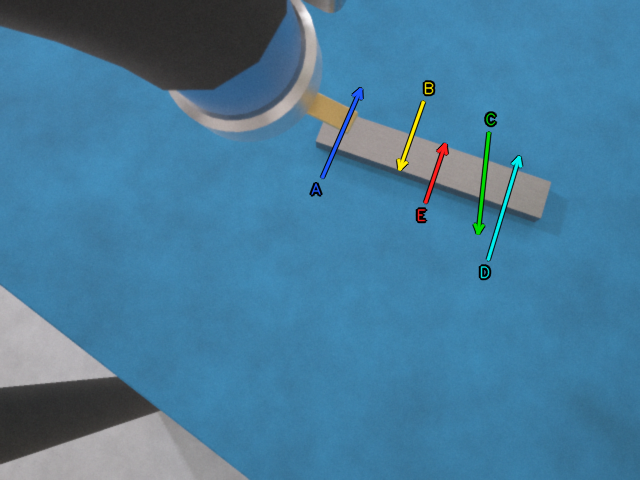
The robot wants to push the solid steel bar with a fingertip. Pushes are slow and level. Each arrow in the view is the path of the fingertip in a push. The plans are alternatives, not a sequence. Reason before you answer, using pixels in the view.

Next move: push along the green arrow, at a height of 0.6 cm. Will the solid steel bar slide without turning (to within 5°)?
Center of mass: (430, 164)
Path: (488, 133) to (478, 232)
Looking along the push, its line passes 4.9 cm left of the center of mass.
Pushing on the left turns it clockwise.
Answer: No

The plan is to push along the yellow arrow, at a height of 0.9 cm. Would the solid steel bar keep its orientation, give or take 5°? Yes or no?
Center of mass: (430, 164)
Path: (423, 102) to (399, 168)
Looking along the push, its line passes 2.5 cm right of the center of mass.
Pushing on the right turns it counterclockwise.
Answer: No

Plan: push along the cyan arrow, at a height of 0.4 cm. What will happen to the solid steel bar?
Center of mass: (430, 164)
Path: (488, 259) to (519, 157)
Looking along the push, its line passes 7.4 cm right of the center of mass.
Pushing on the right turns it counterclockwise.
Answer: It slides, and turns counterclockwise by about 25° (seen from above).
